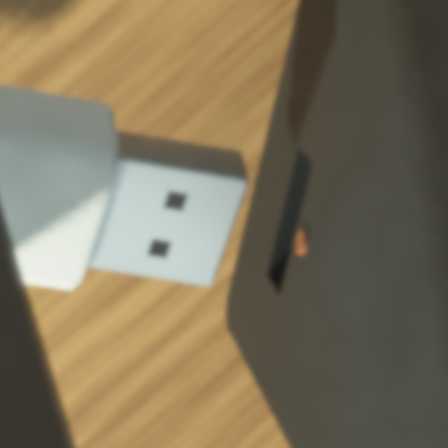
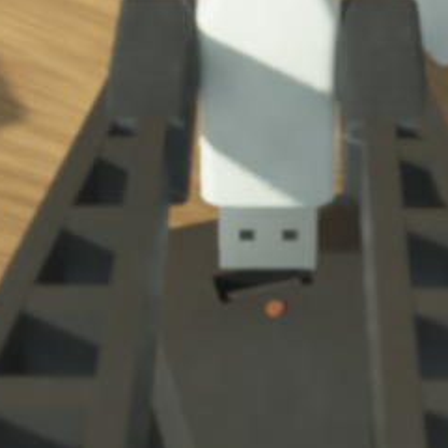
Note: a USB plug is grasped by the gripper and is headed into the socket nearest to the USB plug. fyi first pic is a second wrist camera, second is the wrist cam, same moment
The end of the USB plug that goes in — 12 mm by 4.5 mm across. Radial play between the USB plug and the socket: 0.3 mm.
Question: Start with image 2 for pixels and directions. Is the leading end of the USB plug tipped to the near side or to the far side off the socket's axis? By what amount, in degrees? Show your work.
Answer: Leading end at [268, 256]
30 mm back along its center line: [269, 63]
If it were straight, that would be at [269, 63]
The difference has a component of 0.0 px to the near side
At about 5.2 px/mm, that's 0.0 / 5.2 = 0.0 mm
Its rear end leans asin(0.0 / 30) = 0° that way
Answer: 0 deg
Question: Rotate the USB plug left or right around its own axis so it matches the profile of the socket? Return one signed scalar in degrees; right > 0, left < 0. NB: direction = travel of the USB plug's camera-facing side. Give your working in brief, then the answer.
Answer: Across its leading end, its midline runs from [220, 256] to [316, 257]
Matched to the socket, that would run from [222, 266] to [314, 246]
So it's rolled about 17° left
Answer: 17
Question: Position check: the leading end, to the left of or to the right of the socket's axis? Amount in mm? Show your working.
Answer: Leading end at [268, 256], socket at [263, 279]
Gap along the axis ≈ 6.3 mm
Pushed straight in, it lands at [268, 293]
Its miss has a component of 5.4 px right
Scale that way ≈ 7.81 px/mm
Offset = 5.4 / 7.81 = 0.7 mm
Answer: right, 0.7 mm
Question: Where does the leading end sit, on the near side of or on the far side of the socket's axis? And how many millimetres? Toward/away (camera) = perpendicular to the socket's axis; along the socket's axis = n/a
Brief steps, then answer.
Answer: Image 2: leading end at [268, 256], socket at [263, 279]
Image 1: leading end at [227, 219], socket at [289, 220]
Let g be the gap along the axis, d the offset away from image 2's camera, and s the offset to the right in image 2
s ≈ 0.7 mm
In image 2 it looks 2.8 mm out along the axis: 0.71 g + 0.7 d = 2.8
In image 1 it looks 5.3 mm out along the axis: 0.95 g + 0.25 d - 0.17 s = 5.3
Solving: g = 6.3 mm, d = -2.4 mm
Answer: near side, 2.4 mm
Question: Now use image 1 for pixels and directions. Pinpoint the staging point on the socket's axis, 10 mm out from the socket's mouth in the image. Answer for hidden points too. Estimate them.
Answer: [181, 202]
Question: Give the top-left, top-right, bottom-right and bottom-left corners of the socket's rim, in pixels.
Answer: [298, 145], [312, 164], [279, 296], [266, 275]
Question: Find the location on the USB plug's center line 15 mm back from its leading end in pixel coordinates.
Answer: [61, 191]
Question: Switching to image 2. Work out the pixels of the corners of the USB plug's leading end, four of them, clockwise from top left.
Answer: [221, 243], [316, 244], [316, 269], [220, 269]
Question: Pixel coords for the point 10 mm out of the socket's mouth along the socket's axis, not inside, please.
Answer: [263, 221]
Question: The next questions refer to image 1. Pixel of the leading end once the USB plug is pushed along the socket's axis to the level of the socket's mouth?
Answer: [296, 230]
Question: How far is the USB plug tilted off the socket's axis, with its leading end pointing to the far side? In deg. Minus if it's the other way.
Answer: 0
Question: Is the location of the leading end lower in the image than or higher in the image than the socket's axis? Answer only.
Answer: lower
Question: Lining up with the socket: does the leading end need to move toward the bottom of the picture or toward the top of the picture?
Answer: up
